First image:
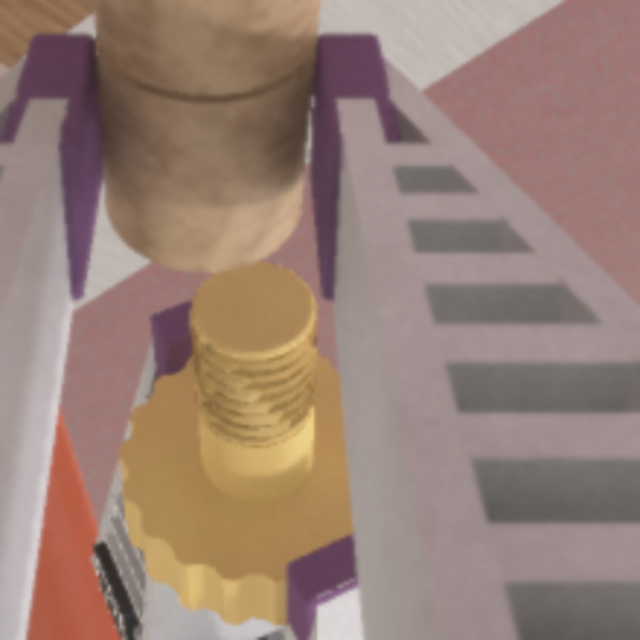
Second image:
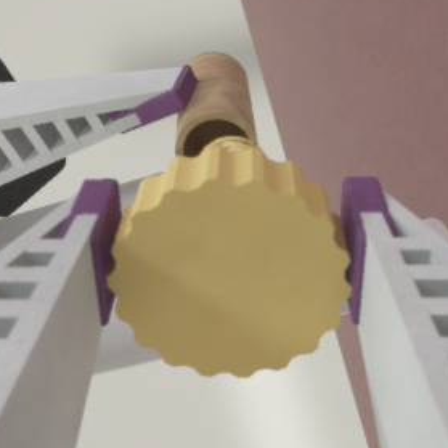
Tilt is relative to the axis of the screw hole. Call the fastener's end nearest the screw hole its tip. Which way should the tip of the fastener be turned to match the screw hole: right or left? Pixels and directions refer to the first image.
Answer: Right
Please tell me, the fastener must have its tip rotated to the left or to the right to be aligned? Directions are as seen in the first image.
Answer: To the right.
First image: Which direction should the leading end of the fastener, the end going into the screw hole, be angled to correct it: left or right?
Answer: right
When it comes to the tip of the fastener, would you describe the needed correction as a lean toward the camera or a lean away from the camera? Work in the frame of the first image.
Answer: Toward
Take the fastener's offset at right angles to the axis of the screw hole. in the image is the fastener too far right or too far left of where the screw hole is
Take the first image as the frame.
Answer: too far right
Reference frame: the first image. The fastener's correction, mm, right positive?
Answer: -6 mm
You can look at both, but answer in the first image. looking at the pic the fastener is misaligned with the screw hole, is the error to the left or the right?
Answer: to the right
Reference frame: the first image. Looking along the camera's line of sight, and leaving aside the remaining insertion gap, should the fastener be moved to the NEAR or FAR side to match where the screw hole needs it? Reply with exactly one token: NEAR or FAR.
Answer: NEAR
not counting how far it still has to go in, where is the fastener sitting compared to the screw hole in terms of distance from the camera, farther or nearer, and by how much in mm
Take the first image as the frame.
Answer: farther, 7 mm
